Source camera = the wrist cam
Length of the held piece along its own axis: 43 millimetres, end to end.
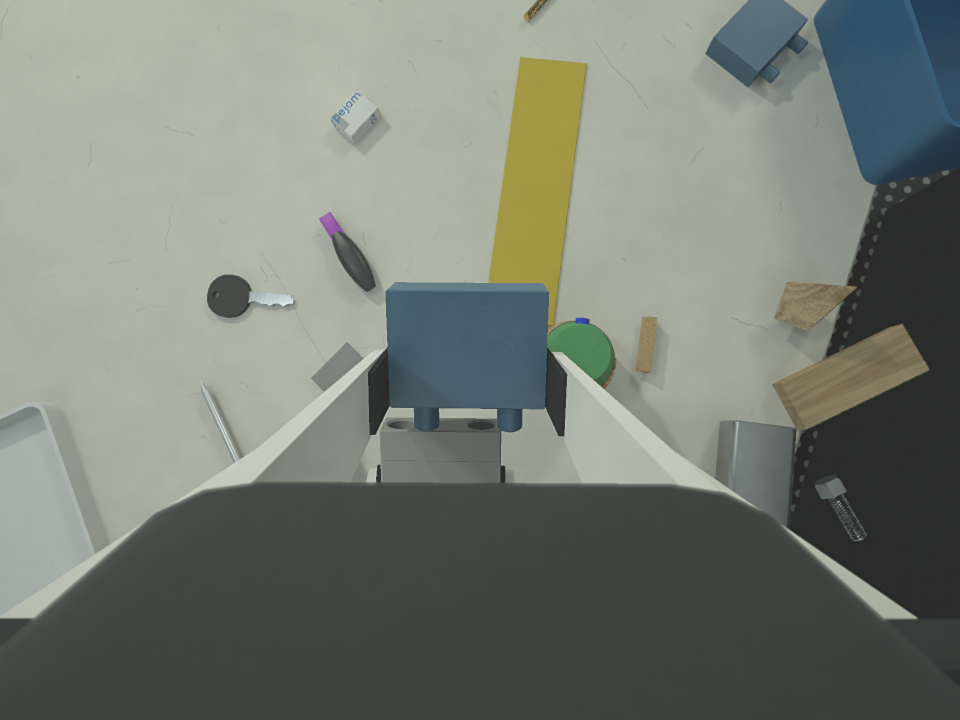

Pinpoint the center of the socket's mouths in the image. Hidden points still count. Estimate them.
[441, 423]
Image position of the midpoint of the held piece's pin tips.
[468, 427]
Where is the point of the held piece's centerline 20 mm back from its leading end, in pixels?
[468, 363]
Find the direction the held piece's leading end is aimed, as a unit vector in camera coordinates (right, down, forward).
[-0.01, 0.96, 0.27]
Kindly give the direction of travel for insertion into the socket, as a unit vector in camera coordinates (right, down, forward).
[-0.01, 0.97, 0.23]
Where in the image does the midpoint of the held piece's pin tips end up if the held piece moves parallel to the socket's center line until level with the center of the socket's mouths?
[468, 433]
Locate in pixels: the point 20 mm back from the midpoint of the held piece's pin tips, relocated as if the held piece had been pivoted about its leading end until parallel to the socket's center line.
[468, 363]
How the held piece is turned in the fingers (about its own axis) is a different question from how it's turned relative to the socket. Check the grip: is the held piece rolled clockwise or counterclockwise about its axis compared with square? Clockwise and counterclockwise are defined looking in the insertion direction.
clockwise
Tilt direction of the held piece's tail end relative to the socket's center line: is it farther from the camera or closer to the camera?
closer
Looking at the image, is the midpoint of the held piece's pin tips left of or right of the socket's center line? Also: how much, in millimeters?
8.2 mm right
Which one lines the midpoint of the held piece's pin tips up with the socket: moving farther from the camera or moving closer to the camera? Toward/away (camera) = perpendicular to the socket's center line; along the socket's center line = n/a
farther
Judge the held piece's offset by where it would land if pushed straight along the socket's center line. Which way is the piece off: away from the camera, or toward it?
toward
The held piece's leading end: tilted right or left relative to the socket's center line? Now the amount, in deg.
0.4 degrees right
